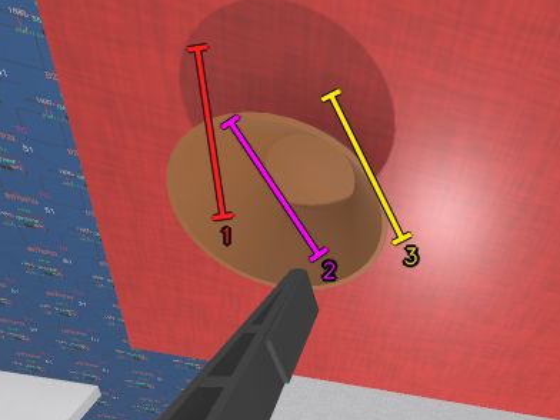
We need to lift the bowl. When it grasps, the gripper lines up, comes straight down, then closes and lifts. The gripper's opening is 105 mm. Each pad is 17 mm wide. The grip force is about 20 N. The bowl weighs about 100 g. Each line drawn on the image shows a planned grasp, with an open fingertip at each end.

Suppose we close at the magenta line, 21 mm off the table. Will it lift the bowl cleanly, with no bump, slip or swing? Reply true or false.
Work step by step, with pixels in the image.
Open fingertips: [230, 122] and [318, 254]
Way in: a finger hits the bowl at [183, 144].
Answer: false
